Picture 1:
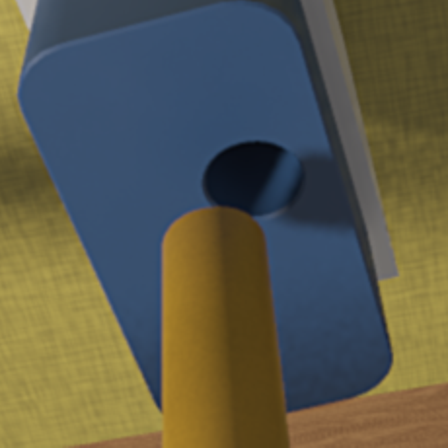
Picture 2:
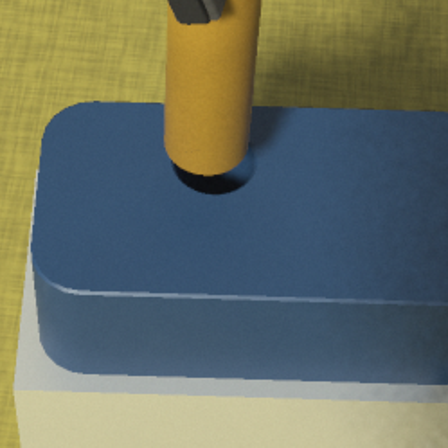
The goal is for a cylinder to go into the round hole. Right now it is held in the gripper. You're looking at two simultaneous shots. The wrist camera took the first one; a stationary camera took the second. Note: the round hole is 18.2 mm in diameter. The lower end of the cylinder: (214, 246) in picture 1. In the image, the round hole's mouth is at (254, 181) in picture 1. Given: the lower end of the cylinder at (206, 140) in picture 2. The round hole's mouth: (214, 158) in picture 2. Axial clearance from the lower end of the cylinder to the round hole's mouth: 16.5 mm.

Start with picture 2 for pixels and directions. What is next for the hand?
Shift the cylinder 2.0 mm right and 7.5 mm away from the camera. Then push it straight in.
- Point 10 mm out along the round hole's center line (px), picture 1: (257, 219)
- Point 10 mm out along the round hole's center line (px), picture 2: (216, 131)
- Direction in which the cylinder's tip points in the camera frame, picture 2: [-0.02, 0.67, 0.74]
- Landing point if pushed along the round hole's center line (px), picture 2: (204, 186)
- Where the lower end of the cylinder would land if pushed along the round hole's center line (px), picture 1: (212, 182)
